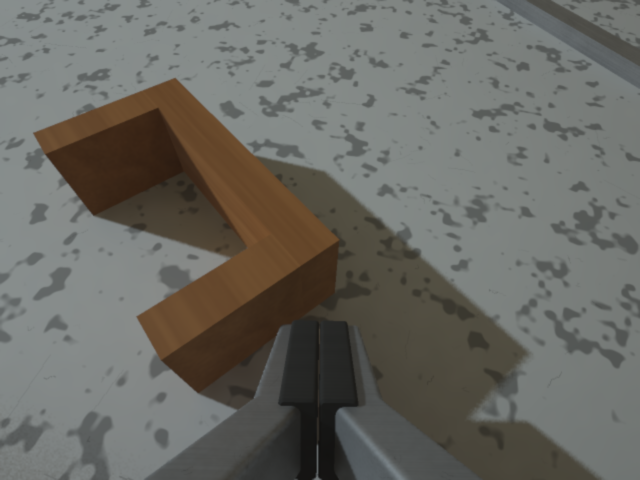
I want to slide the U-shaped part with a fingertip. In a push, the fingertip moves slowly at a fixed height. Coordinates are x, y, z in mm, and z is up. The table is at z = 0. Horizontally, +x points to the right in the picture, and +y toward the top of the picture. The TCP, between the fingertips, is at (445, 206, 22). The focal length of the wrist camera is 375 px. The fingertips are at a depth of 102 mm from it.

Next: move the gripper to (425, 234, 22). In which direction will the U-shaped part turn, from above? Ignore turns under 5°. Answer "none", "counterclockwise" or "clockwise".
none
